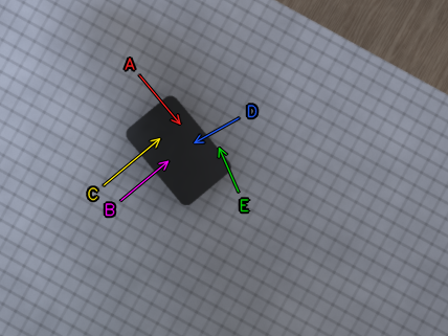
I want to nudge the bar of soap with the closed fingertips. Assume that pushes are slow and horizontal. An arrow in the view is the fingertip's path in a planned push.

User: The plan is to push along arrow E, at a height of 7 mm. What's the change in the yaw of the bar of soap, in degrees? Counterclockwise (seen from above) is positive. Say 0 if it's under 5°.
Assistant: 25

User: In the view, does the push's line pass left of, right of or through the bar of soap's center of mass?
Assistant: Right of it

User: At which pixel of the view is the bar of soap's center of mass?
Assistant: (179, 151)
